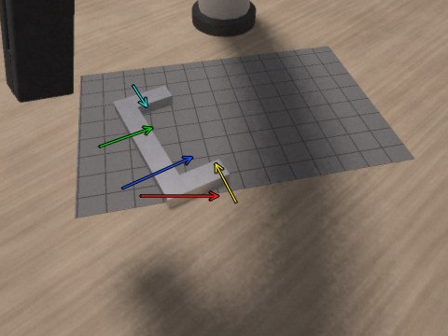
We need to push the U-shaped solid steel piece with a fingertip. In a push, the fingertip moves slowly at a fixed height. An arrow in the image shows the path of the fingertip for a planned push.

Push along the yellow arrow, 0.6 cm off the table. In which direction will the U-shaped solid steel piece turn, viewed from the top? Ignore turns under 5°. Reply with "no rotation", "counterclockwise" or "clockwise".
counterclockwise
